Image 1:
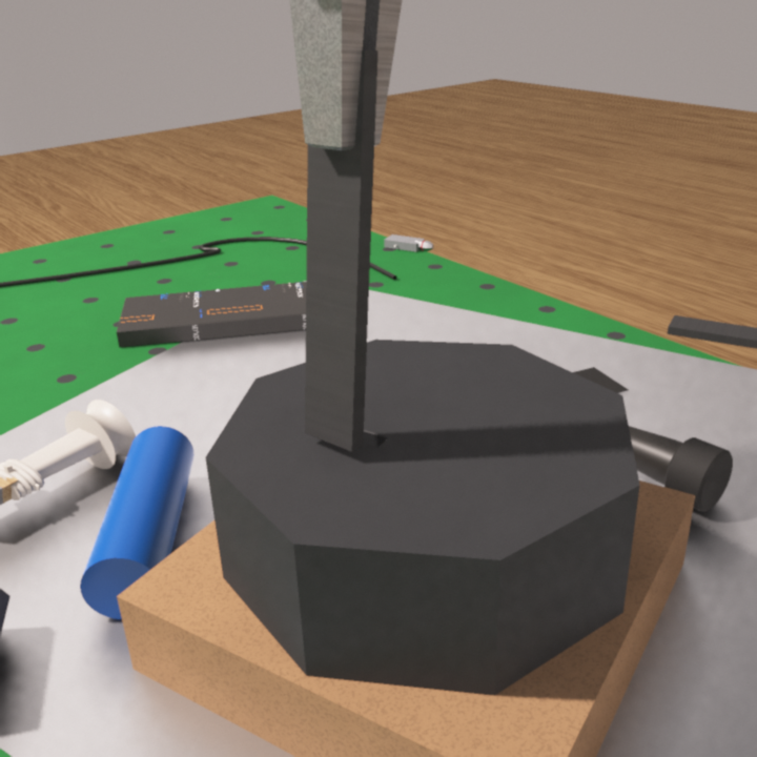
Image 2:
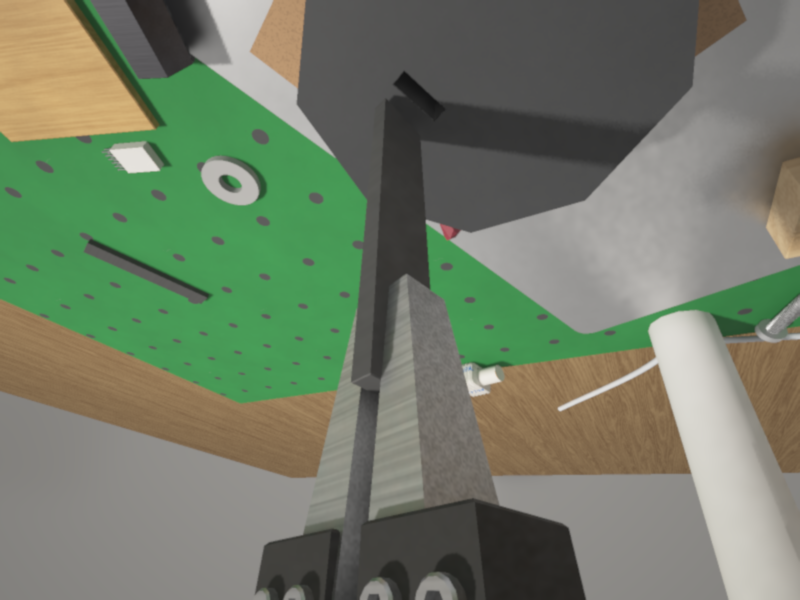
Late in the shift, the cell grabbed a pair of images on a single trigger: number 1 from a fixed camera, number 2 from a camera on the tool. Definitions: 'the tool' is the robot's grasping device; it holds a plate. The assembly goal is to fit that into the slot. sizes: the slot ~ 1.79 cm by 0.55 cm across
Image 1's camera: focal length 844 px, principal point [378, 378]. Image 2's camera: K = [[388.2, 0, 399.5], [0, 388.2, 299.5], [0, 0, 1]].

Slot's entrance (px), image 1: [355, 434]
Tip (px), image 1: [333, 439]
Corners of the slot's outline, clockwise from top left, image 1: [324, 430], [335, 422], [388, 437], [377, 446]
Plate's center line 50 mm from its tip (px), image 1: [337, 258]
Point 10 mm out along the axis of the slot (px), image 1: [354, 402]
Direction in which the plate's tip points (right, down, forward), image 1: [-0.04, 0.93, 0.36]
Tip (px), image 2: [398, 121]
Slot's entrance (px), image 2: [420, 97]
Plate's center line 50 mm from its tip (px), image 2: [397, 216]
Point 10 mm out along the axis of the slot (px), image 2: [418, 114]
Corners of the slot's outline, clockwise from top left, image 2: [404, 70], [445, 109], [434, 120], [393, 84]
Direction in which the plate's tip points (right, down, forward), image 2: [0.00, -0.77, 0.64]
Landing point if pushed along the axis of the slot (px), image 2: [399, 116]
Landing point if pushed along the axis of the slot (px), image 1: [334, 449]
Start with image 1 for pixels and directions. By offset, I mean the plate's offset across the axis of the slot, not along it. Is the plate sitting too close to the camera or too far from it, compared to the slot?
Too close
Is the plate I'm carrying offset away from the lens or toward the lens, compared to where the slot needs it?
It's offset toward the lens.
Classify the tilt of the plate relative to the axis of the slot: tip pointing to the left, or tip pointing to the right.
Left
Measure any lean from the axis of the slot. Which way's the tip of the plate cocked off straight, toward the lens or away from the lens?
Toward
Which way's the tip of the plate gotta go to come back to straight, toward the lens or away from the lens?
Away
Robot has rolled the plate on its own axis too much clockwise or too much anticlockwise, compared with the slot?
clockwise
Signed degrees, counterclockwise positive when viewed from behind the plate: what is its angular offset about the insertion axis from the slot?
-7
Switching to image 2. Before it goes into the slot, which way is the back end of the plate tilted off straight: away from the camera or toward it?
The back end is tilted 6° toward the camera.
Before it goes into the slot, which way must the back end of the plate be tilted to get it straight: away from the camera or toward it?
The back end must be tilted 6° away from the camera.
